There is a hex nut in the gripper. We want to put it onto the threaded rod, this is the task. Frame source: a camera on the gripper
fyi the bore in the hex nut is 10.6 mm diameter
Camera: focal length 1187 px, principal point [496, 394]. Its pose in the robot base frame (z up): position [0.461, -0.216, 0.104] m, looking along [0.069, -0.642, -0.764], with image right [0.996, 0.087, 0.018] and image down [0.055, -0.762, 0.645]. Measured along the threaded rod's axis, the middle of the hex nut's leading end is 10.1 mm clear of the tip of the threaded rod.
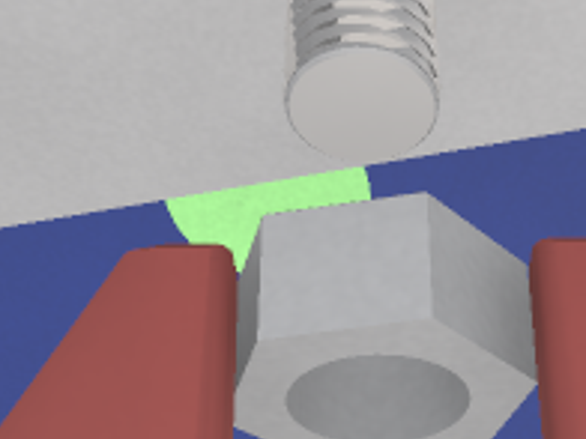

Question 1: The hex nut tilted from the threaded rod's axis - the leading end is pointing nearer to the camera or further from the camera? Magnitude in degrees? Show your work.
If it were straight, the hex nut would be seen about 52° from end-on
It's seen about 55° from end-on
Its rear end leans 55 - 52 = 3° further from the camera, so its leading end points nearer to the camera
=> 3 degrees nearer

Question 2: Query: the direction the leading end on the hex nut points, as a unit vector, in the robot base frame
[-0.08, 0.34, -0.94]

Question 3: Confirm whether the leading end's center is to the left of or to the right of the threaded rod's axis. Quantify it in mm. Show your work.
Leading end at [376, 281], threaded rod at [362, 110]
Gap along the axis ≈ 10.1 mm
Pushed straight on, it lands at [374, 160]
Its miss has a component of 10.9 px to the right
Scale that way ≈ 15.72 px/mm
Offset = 10.9 / 15.72 = 0.7 mm
=> 0.7 mm right

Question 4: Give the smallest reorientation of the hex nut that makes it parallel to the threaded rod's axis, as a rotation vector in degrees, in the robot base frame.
[-3, 0, 0]

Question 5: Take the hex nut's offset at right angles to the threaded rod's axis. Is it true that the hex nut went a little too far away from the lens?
Yes

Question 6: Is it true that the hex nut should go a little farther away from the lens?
No

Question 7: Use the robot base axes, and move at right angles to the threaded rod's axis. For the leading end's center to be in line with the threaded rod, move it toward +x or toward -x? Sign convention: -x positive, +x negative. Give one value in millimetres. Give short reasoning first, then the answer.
Move to the right ≈ -0.7 mm, along [1.00, 0.03, -0.07]
Move further from the camera ≈ -4.4 mm, along [0.01, -0.96, -0.29]
x: -0.7 × 1.0 + -4.4 × 0.01 = -0.7 mm
=> +0.7

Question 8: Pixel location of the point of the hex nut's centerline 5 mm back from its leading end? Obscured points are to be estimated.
[377, 350]

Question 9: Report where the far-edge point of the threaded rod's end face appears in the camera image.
[363, 164]

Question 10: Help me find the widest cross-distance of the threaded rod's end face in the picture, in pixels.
154

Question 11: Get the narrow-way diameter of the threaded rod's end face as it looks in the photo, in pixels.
113

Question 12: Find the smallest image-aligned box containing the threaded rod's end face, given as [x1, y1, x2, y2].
[284, 50, 439, 164]

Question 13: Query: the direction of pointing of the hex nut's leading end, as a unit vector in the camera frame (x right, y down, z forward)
[-0.06, -0.87, 0.49]
